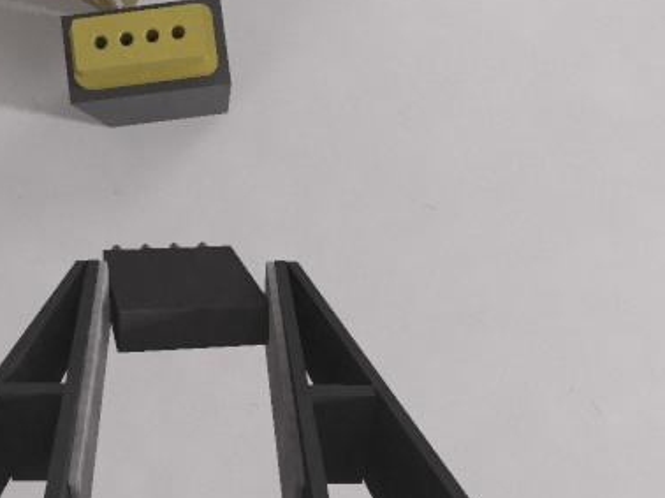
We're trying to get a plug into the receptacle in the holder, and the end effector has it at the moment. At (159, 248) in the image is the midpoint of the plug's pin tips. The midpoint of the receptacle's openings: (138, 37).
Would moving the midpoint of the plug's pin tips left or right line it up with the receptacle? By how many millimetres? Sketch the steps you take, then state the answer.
Tip at (159, 248), receptacle at (138, 37)
Gap along the axis ≈ 12.4 mm
Pushed straight in, it lands at (164, 244)
Its miss has a component of 26.1 px right
Scale that way ≈ 5.19 px/mm
Offset = 26.1 / 5.19 = 5.0 mm
=> Left, 5.0 mm

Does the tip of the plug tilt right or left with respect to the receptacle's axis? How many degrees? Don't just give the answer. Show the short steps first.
Tip at (159, 248)
30 mm back along its center line: (192, 321)
If it were straight, that would be at (144, 263)
The difference has a component of 47.3 px right
At about 7.18 px/mm, that's 47.3 / 7.18 = 6.6 mm
Its back end leans asin(6.6 / 30) = 13° that way, so its tip points left
=> Left, 13 degrees

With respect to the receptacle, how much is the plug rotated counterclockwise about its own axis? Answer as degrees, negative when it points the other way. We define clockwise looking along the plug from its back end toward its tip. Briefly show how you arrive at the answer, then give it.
Across its tip, its midline runs from (111, 250) to (207, 247)
Matched to the receptacle, that would run from (111, 256) to (207, 241)
So it's rolled about 7° clockwise
=> -7

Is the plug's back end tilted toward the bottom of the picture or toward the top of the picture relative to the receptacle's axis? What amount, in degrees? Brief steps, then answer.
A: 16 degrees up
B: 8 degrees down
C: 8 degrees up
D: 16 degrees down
Tip at (159, 248)
30 mm back along its center line: (192, 321)
If it were straight, that would be at (144, 263)
The difference has a component of 59.7 px toward the bottom of the picture
At about 7.31 px/mm, that's 59.7 / 7.31 = 8.2 mm
Its back end leans asin(8.2 / 30) = 16° that way, so its tip points toward the top of the picture
=> D

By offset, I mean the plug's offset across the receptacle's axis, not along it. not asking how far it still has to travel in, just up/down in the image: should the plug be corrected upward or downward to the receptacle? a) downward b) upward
b

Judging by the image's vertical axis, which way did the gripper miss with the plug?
Down
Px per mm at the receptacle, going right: 5.1
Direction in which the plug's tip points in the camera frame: [-0.17, -0.18, 0.97]
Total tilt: 20 degrees
